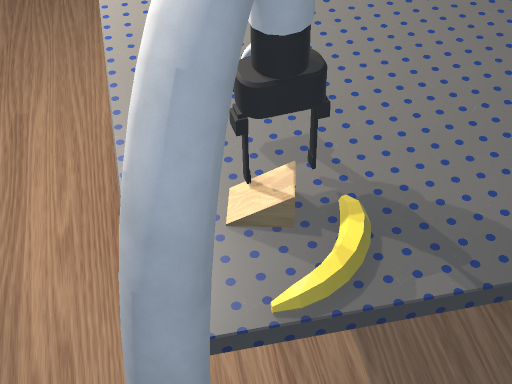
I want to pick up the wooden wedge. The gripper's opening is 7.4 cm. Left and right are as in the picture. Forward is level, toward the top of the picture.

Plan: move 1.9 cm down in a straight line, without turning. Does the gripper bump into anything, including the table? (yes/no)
yes
